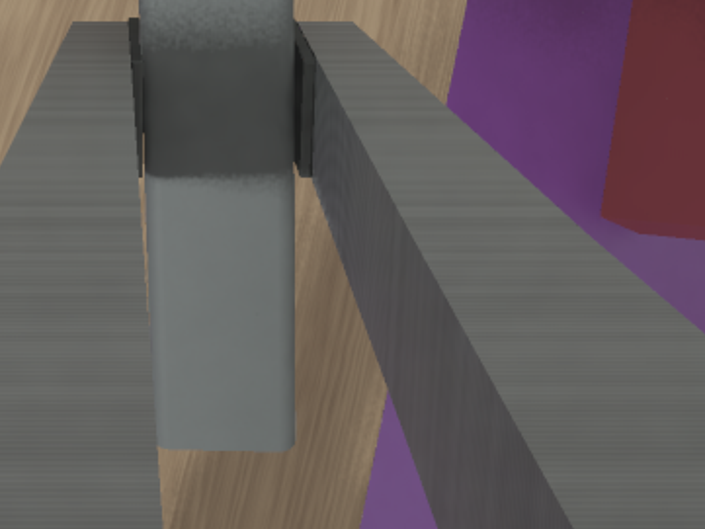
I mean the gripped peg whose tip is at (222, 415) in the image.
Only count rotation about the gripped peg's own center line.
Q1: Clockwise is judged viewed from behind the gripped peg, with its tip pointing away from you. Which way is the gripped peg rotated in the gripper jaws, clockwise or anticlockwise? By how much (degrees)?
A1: Clockwise, 4°

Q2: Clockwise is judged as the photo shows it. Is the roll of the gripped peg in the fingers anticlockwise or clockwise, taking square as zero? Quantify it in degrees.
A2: Clockwise, 4°

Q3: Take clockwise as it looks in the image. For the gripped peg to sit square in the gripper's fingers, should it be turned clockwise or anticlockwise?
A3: Anticlockwise

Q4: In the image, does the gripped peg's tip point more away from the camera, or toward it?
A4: Away
